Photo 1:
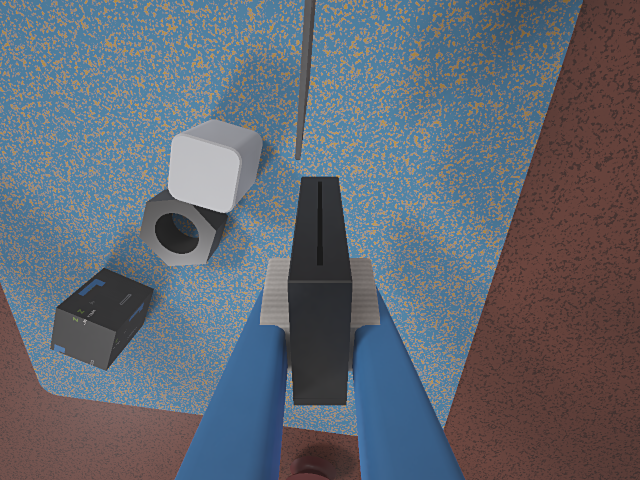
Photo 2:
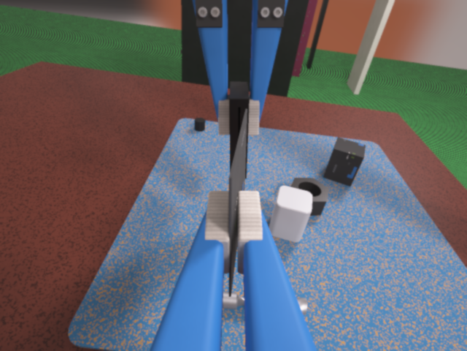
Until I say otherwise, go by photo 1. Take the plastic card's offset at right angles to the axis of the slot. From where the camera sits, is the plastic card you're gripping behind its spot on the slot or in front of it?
In front

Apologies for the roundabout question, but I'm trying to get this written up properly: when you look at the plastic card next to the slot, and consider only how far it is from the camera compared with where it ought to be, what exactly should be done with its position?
Move it farther from the camera

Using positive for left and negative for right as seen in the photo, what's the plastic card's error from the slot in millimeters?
+3.7 mm

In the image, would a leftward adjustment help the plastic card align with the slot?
No

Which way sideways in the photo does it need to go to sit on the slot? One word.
right

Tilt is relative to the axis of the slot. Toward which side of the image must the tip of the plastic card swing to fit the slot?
Right

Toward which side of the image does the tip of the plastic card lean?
Left

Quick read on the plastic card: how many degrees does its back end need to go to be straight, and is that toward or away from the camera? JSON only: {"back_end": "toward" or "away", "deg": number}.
{"back_end": "away", "deg": 7.4}

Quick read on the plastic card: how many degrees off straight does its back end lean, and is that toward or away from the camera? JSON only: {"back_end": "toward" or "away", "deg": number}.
{"back_end": "toward", "deg": 7.4}
